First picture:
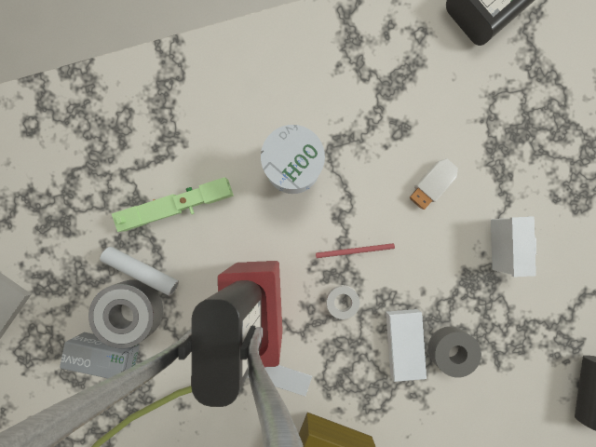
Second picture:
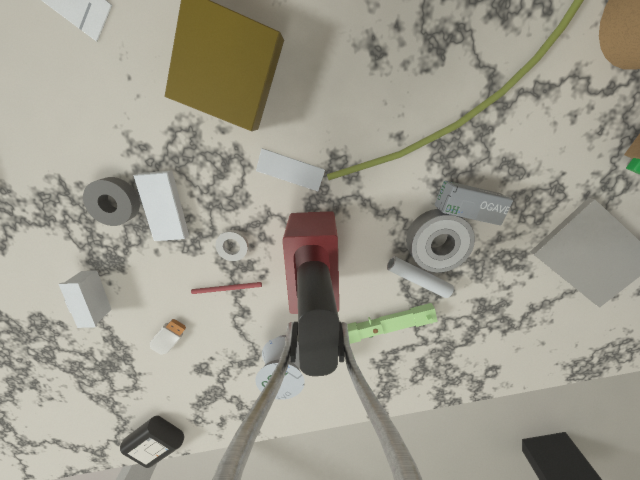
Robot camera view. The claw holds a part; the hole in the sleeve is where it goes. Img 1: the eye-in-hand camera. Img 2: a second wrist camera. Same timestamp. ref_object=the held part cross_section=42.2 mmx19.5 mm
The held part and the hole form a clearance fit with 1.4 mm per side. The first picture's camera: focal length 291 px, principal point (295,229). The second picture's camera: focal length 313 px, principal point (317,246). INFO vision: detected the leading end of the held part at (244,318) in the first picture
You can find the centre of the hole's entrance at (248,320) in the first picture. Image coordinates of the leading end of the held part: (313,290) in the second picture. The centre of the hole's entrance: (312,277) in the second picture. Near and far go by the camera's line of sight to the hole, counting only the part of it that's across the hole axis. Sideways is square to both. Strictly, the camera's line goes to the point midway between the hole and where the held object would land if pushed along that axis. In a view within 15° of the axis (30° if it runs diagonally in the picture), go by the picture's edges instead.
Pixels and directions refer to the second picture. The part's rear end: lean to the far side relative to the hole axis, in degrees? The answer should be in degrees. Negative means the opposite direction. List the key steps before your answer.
Leading end at (313,290)
30 mm back along its center line: (316,322)
If it were straight, that would be at (312,320)
The difference has a component of 1.6 px to the far side
At about 1.54 px/mm, that's 1.6 / 1.54 = 1.0 mm
Its rear end leans asin(1.0 / 30) = 2° that way, so its leading end points to the near side
Answer: +2

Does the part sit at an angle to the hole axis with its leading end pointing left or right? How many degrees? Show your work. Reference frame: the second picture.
Leading end at (313,290)
30 mm back along its center line: (316,322)
If it were straight, that would be at (312,320)
The difference has a component of 4.3 px right
At about 1.87 px/mm, that's 4.3 / 1.87 = 2.3 mm
Its rear end leans asin(2.3 / 30) = 4° that way, so its leading end points left
Answer: 4° left

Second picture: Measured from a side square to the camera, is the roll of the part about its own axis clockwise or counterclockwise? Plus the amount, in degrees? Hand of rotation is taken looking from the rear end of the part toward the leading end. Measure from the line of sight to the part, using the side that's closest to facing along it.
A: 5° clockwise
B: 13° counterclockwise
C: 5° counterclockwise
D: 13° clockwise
A

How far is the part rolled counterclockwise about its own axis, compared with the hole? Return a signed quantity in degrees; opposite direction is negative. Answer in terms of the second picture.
-3

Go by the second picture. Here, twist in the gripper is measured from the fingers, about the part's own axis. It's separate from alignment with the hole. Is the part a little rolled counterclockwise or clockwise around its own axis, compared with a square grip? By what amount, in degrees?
0°

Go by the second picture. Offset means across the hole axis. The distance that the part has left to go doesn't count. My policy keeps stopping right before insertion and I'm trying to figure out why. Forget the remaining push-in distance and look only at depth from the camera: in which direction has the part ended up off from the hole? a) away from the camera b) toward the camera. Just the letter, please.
a

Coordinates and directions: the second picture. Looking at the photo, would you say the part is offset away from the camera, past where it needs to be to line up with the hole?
Yes

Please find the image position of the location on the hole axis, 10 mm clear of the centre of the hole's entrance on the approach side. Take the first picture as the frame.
(245,326)

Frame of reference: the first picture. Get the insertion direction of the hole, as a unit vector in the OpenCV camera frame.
[-0.01, -0.02, 1.00]

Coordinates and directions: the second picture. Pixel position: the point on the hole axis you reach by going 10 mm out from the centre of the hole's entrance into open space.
(312,284)

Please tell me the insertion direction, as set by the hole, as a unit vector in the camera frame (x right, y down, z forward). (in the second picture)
[0.01, -0.40, 0.92]

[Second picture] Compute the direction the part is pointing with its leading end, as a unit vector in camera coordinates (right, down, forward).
[-0.07, -0.43, 0.90]

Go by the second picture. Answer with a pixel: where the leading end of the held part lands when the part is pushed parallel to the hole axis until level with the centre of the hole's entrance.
(313,283)

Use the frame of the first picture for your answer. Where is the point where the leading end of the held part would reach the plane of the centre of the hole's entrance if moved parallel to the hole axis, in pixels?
(247,313)
